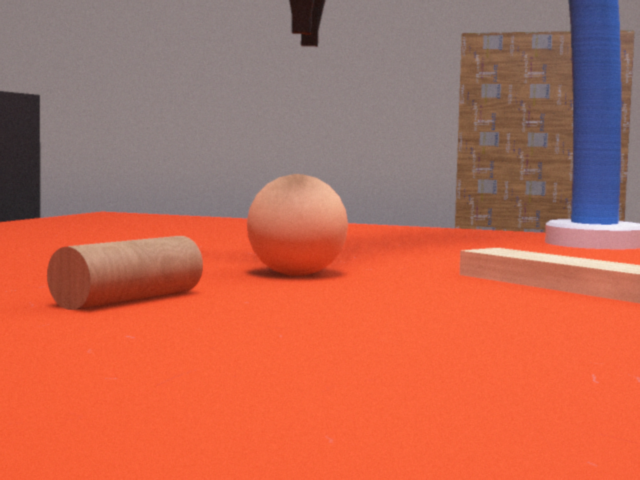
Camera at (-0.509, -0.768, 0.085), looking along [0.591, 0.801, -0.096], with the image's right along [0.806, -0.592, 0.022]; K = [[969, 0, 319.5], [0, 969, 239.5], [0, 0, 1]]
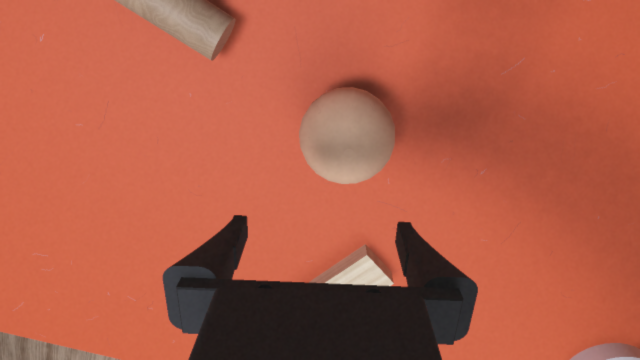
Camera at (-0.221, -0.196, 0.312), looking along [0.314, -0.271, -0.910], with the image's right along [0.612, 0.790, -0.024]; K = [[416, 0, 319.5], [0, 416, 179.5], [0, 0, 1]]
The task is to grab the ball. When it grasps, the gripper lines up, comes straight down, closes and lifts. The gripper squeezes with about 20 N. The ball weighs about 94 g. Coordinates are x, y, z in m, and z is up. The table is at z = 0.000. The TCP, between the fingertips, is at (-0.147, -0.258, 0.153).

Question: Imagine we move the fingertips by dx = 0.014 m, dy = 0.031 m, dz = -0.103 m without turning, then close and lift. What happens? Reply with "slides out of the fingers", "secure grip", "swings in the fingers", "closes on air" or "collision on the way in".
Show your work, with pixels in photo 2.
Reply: Open fingertips: (325, 136) and (425, 140)
Their height above the table: 0.049 m
Way in: a finger hits the ball at (324, 148).
Answer: collision on the way in

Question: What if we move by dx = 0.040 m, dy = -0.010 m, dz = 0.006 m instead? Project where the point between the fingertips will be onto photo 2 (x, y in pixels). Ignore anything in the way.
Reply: (357, 305)

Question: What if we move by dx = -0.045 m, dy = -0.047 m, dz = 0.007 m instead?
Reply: (170, 221)
